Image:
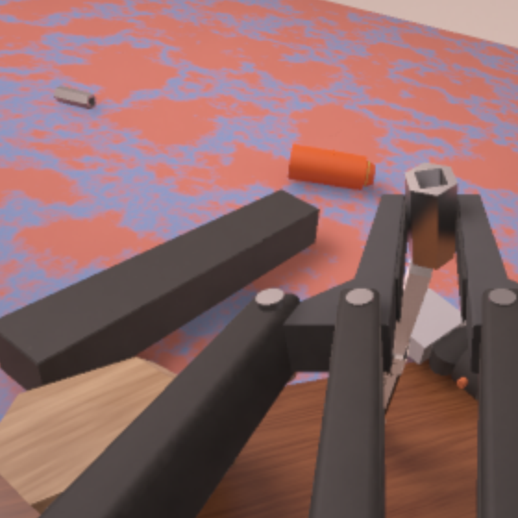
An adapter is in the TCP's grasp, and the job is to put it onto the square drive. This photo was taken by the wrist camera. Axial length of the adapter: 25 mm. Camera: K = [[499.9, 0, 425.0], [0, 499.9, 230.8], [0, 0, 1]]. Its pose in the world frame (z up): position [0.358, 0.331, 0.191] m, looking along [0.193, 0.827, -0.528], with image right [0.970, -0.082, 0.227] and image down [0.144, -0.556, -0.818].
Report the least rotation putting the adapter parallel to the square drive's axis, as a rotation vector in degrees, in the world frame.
[3, 12, 3]
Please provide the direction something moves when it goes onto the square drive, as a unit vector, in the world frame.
[0.03, 0.22, -0.98]
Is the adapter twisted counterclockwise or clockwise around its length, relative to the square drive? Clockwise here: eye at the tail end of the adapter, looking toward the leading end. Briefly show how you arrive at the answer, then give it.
Across its leading end, its midline runs from [410, 256] to [451, 249]
Matched to the square drive, that would run from [410, 252] to [451, 254]
So it's rolled about 18° counterclockwise
Answer: counterclockwise
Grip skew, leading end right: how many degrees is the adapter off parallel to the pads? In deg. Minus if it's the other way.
0
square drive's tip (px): [421, 266]
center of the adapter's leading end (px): [431, 253]
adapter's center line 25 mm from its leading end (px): [430, 179]
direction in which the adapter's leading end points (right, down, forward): [0.01, 0.72, 0.69]
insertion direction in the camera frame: [-0.21, 0.68, 0.70]
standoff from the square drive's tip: 4.3 mm
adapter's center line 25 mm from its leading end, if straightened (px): [454, 183]
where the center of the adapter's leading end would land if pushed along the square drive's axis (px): [427, 263]
